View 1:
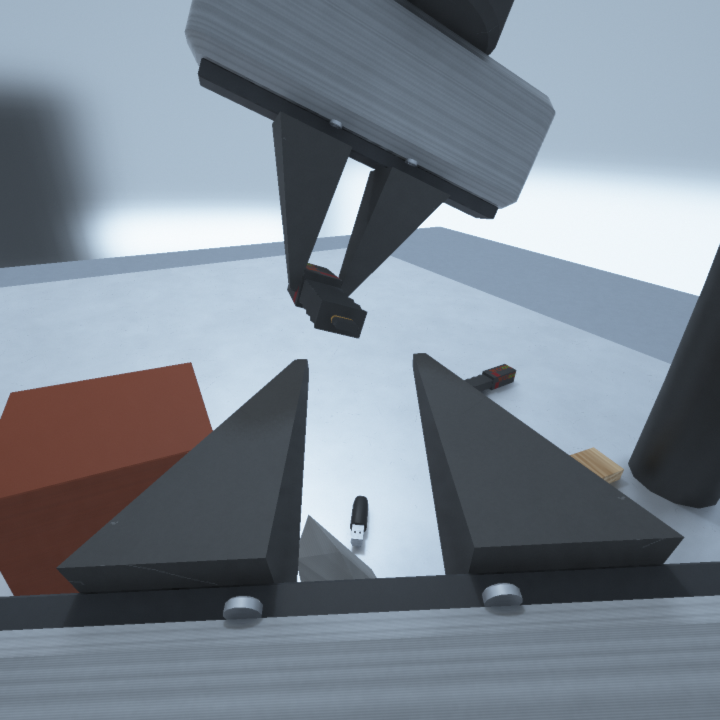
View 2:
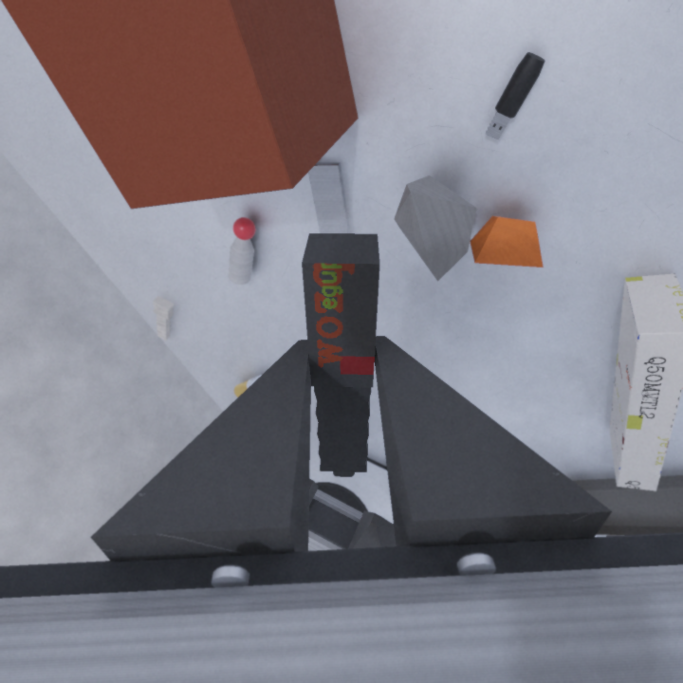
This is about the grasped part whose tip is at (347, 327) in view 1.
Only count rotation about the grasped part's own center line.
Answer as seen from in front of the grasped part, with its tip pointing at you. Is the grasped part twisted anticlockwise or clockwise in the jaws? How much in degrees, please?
anticlockwise, 4°
